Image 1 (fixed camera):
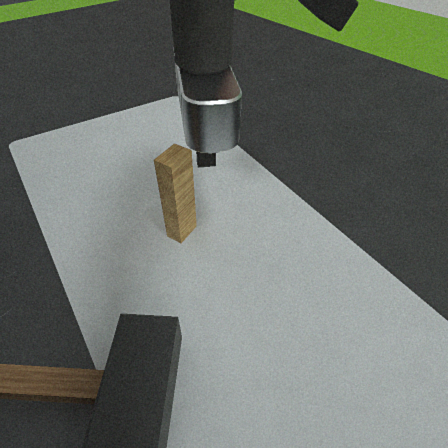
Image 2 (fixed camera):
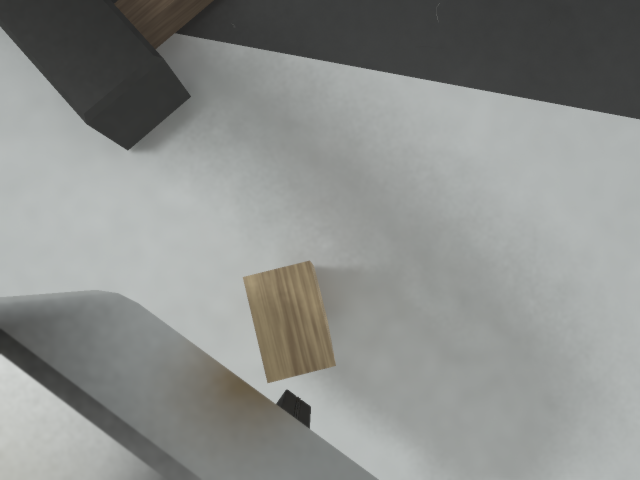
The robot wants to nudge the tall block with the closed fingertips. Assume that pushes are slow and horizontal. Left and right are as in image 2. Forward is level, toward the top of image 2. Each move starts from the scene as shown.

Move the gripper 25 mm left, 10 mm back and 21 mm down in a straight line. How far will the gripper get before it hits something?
All the way

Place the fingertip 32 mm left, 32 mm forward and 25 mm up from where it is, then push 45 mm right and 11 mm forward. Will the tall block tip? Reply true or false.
true
